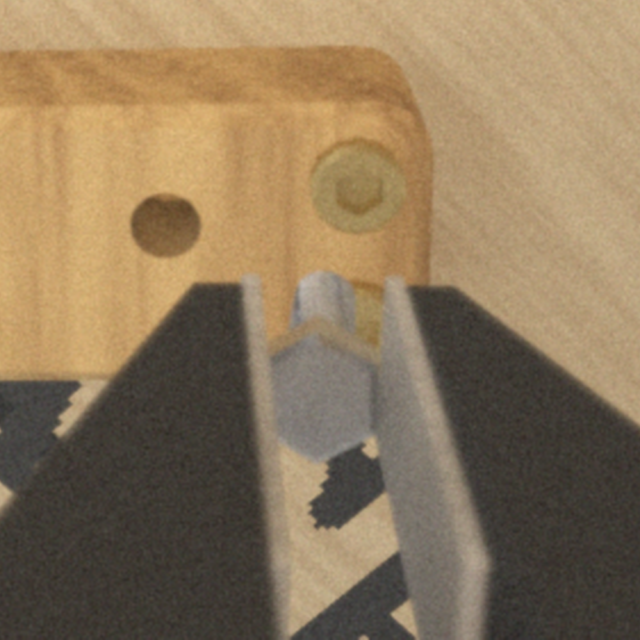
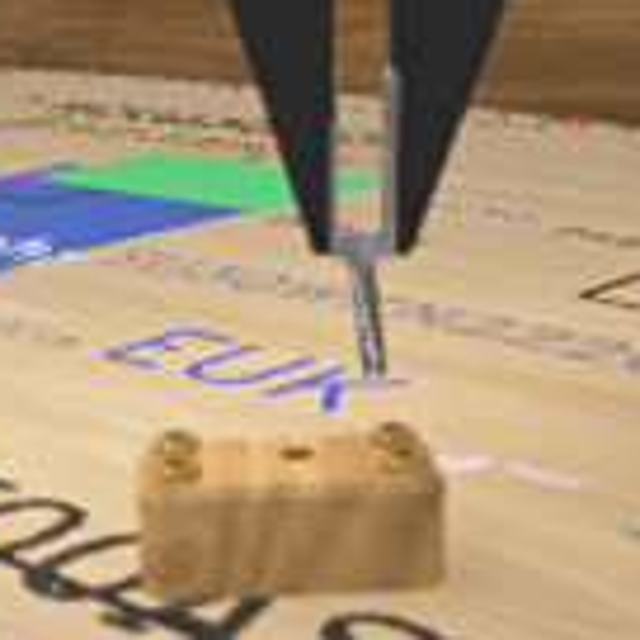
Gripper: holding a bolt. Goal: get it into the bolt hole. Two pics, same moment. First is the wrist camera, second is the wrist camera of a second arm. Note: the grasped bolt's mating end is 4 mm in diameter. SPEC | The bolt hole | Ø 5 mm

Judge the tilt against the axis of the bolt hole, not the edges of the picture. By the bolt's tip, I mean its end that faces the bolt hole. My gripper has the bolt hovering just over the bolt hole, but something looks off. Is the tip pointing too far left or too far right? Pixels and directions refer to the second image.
Too far right.
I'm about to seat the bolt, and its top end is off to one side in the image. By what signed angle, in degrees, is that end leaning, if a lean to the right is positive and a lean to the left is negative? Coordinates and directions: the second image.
-6.3°
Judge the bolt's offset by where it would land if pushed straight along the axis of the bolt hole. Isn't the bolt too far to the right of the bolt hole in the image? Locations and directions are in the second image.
Yes
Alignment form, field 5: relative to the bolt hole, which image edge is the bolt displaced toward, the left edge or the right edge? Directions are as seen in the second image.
Right edge
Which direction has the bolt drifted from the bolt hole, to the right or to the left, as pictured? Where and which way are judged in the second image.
It has drifted to the right.
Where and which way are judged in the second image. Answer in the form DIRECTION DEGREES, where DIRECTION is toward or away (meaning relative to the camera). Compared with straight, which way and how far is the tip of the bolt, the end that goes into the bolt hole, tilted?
toward 9.2
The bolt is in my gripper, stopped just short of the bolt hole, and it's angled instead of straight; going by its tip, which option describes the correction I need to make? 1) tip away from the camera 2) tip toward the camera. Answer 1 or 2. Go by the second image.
1
